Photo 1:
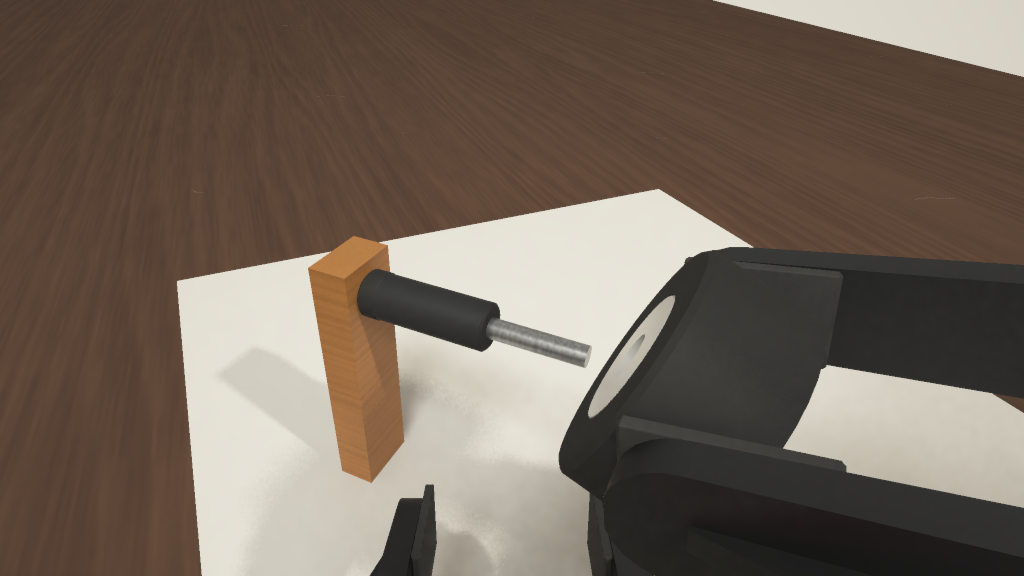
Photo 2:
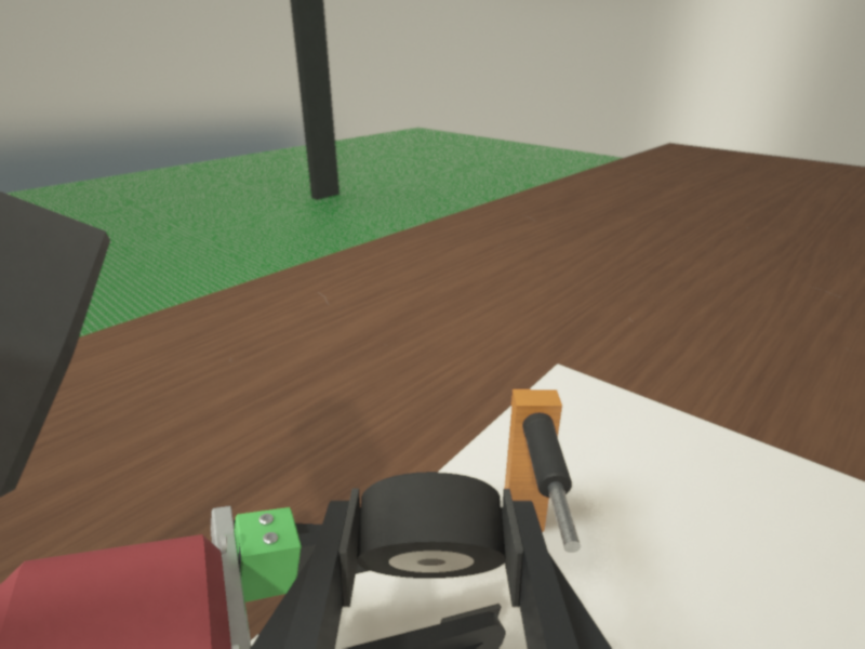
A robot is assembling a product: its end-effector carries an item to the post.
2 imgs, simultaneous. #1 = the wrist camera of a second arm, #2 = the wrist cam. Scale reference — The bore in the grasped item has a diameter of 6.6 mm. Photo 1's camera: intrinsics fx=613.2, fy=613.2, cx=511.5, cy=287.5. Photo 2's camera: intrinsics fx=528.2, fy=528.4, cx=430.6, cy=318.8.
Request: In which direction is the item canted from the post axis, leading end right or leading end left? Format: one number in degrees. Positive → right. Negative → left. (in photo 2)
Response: +4.2
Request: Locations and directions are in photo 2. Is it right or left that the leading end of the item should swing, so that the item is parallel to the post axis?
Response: left
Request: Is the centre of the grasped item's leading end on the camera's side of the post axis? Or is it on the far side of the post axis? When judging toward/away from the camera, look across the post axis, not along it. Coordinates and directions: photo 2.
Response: camera's side
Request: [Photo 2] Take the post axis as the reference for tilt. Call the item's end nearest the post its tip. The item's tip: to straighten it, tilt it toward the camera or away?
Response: Away, by 23.6°.
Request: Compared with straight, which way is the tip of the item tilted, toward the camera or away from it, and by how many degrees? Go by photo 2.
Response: Toward the camera, 23.6°
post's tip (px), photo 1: (588, 357)
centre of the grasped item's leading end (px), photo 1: (629, 355)
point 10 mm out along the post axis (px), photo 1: (632, 370)
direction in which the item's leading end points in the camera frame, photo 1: [-0.82, -0.57, 0.07]
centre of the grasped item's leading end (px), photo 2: (430, 496)
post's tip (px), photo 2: (572, 547)
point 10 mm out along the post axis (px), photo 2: (580, 577)
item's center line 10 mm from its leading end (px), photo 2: (431, 540)
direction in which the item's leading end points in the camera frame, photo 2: [-0.01, -0.79, 0.61]
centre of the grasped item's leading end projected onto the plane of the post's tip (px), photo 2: (430, 453)
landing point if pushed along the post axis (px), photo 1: (519, 323)
